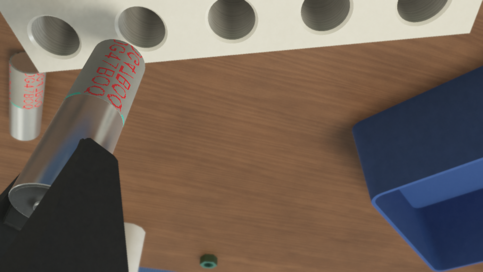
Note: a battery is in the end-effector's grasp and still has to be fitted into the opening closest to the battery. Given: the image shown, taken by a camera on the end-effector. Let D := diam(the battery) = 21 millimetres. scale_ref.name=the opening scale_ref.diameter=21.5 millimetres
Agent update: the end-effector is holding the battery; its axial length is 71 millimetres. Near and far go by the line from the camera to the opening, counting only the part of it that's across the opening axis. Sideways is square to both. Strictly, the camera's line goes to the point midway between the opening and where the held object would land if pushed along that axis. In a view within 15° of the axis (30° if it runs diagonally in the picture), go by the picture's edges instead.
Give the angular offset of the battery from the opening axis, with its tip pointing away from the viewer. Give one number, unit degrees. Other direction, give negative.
1

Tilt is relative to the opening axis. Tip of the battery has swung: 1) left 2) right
2

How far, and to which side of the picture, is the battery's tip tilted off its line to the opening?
3° to the right

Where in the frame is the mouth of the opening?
(141, 29)

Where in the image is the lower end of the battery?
(119, 61)

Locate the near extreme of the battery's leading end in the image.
(126, 41)

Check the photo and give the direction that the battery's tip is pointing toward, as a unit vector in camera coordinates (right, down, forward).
[0.04, -0.71, 0.70]

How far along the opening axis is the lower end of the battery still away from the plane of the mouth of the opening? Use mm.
27 mm

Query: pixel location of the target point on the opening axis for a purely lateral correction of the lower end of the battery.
(129, 64)

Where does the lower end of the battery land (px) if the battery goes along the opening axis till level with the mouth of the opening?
(132, 26)
